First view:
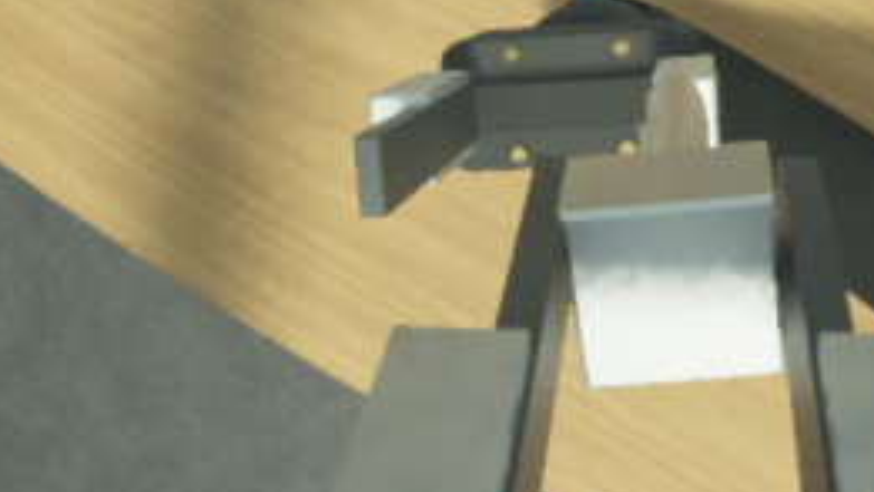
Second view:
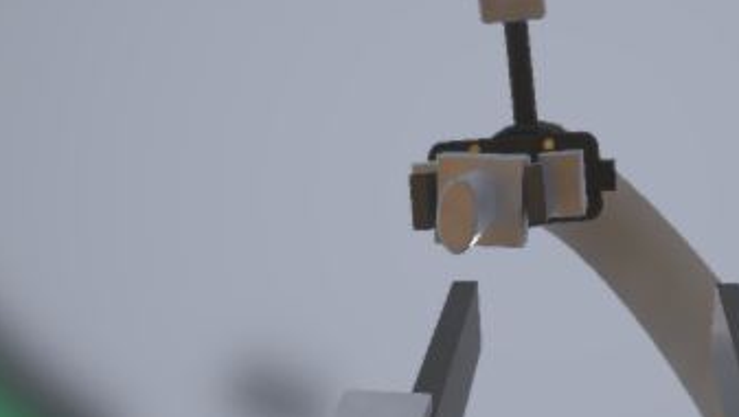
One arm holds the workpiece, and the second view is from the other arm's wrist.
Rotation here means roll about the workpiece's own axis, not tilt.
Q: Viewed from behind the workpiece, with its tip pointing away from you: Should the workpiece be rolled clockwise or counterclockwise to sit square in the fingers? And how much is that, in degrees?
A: clockwise, 6°

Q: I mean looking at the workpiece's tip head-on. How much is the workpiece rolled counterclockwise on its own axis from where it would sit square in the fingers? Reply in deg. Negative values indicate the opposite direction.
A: -6

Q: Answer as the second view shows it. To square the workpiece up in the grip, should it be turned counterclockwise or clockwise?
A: counterclockwise
